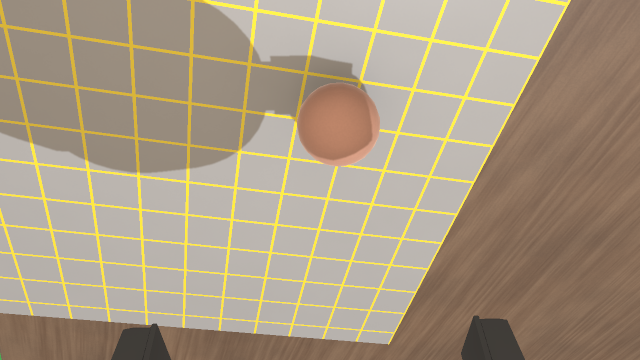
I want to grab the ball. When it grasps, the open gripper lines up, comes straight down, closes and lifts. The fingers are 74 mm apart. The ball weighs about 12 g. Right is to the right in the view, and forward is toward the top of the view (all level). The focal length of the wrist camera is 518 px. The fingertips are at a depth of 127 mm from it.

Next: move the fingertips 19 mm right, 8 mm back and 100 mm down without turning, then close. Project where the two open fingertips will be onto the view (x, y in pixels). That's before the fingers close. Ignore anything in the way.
[266, 126] and [451, 123]

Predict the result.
It's held firmly, and lifts cleanly.

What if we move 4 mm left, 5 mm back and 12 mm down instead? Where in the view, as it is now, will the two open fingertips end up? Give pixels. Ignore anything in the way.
[162, 311] and [437, 304]

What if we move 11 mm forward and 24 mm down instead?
[174, 237] and [453, 230]
